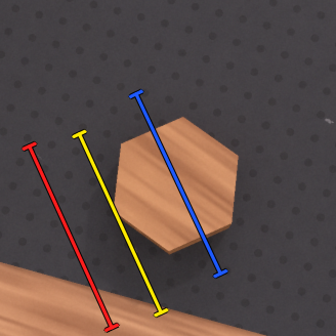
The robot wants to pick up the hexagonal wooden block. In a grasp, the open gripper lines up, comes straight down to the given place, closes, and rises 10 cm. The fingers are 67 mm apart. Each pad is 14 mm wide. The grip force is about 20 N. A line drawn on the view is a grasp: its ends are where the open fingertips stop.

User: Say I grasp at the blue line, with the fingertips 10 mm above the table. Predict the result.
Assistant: It's held firmly, and lifts cleanly.
